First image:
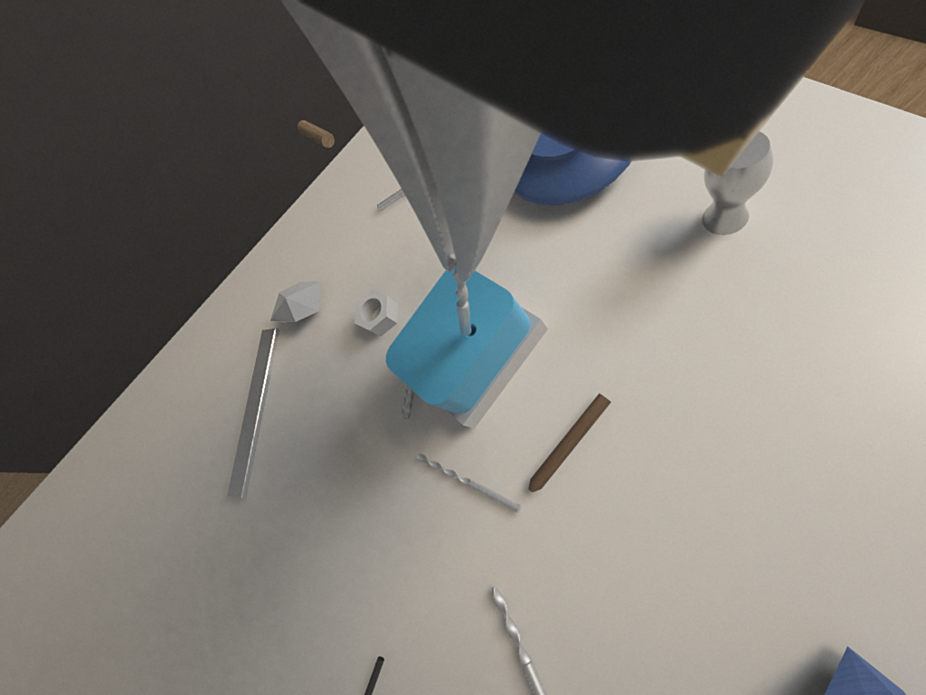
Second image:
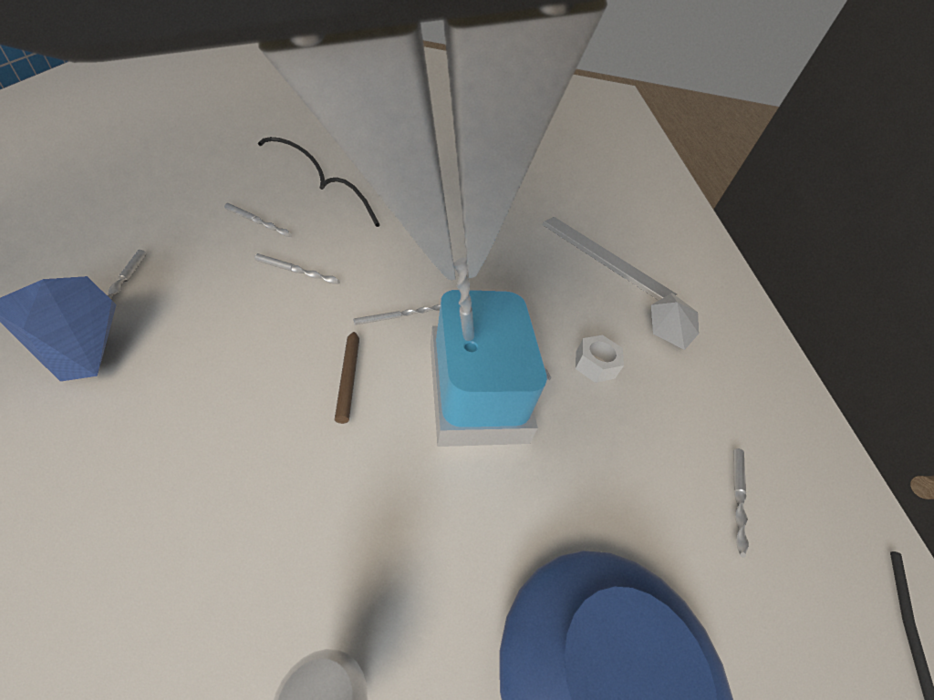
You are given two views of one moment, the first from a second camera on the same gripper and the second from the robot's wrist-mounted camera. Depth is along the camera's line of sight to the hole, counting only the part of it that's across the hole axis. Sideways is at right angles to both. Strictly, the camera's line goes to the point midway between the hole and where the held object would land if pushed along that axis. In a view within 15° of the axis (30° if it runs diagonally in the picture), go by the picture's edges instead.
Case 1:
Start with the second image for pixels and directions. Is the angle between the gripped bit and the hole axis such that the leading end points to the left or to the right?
Right
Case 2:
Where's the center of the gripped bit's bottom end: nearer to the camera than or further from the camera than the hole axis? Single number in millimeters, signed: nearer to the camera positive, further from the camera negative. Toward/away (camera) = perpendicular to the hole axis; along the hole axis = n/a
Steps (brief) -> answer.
The second image: leading end at (468, 336), hole at (470, 346)
The first image: leading end at (465, 331), hole at (469, 330)
Let g be the gap along the axis, d the offset away from the second image's camera, and s the offset to the right in the second image
s ≈ -2.0 mm
In the second image it looks 4.5 mm out along the axis: 0.68 g + 0.74 d + 0.01 s = 4.5
In the first image it looks 1.7 mm across the axis (down is positive): 0.98 d - 0.2 s = 1.7
Solving: g = 5.2 mm, d = 1.3 mm
Answer: -1.3
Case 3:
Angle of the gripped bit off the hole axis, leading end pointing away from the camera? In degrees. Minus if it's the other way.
20
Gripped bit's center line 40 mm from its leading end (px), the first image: (460, 288)
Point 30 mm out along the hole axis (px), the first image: (442, 307)
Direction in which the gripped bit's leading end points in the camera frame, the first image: [0.05, 0.39, 0.92]
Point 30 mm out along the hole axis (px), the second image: (481, 300)
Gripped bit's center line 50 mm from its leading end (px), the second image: (462, 278)
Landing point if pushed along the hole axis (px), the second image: (467, 343)
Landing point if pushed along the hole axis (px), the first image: (469, 334)
